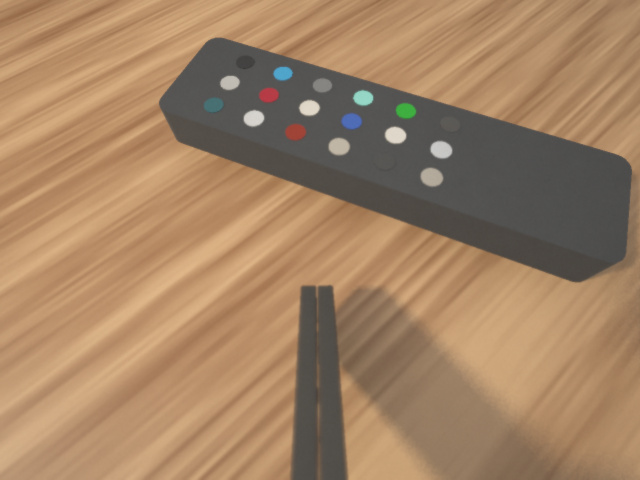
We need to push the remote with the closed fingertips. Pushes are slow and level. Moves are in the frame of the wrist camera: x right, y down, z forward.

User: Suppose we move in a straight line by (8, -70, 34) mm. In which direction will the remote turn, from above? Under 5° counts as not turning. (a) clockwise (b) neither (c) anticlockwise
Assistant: a
